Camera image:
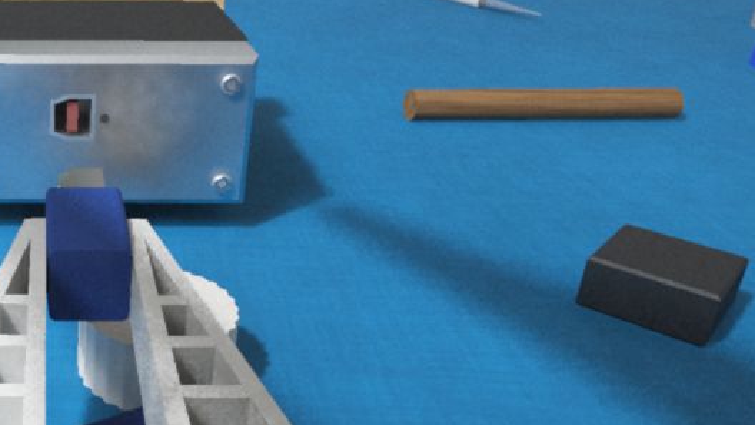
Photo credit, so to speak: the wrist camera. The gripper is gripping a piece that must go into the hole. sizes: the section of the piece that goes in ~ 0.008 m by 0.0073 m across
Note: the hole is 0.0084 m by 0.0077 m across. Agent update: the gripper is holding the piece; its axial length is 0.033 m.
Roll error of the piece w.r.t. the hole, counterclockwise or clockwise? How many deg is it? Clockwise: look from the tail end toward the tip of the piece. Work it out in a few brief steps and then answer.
Across its tip, its midline runs from [58, 189] to [101, 189]
Matched to the hole, that would run from [58, 189] to [101, 189]
So it's rolled about 0°
Final answer: 0°
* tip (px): [79, 189]
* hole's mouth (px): [72, 117]
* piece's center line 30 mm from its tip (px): [88, 274]
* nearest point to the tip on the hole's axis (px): [78, 188]
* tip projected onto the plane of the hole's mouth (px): [73, 118]
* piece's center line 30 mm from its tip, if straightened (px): [87, 275]
